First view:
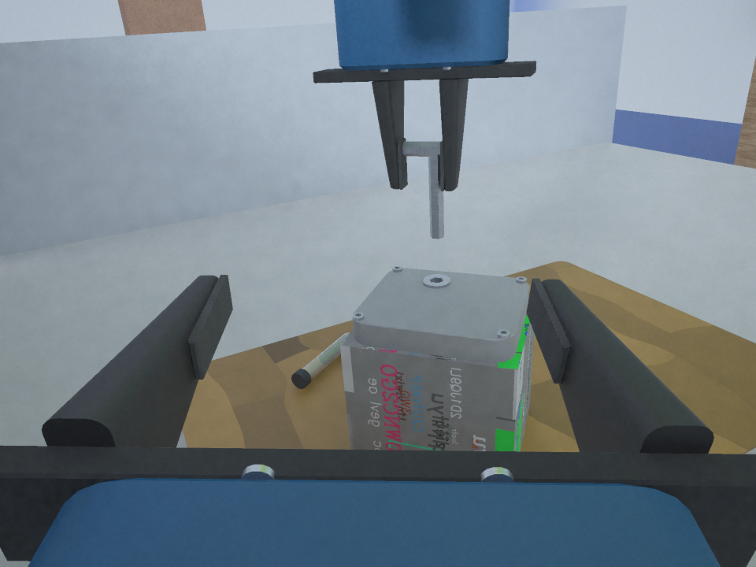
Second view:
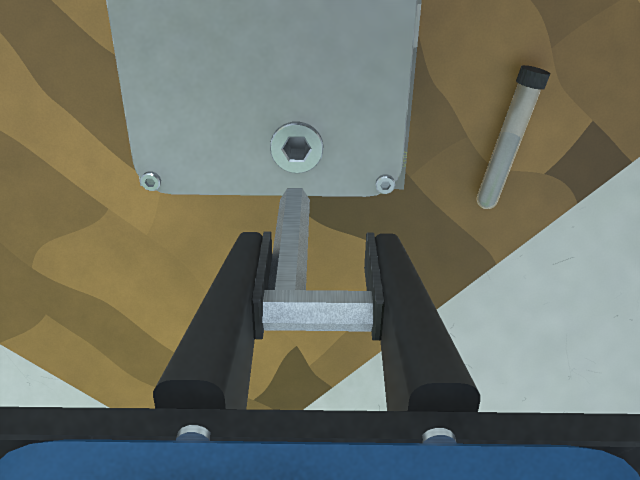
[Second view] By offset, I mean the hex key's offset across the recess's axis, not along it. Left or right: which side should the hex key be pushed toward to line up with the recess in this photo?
left

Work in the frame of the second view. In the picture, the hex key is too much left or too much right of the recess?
Too much right

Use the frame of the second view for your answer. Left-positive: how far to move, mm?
1.0 mm

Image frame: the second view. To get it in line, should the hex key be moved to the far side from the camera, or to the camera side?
To the camera side, 4.8 mm.
